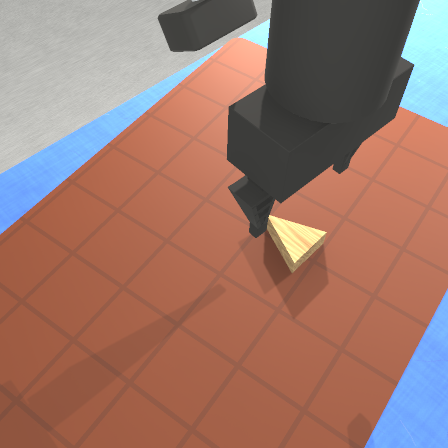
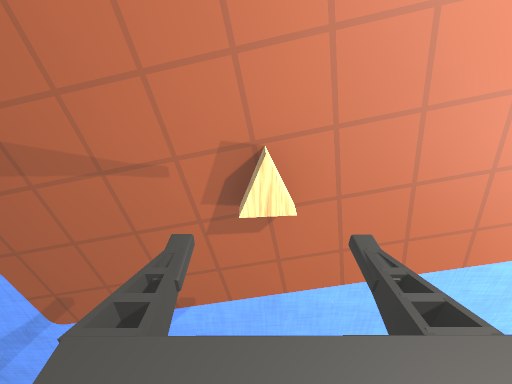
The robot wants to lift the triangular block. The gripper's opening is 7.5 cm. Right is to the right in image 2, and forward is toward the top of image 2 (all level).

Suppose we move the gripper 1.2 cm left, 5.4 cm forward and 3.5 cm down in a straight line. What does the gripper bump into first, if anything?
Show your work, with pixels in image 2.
Path of the gripper's tip: [272, 239] to [247, 109]
Height above the table: 5.9 cm to 2.4 cm
Nothing is in the way.
Answer: Nothing
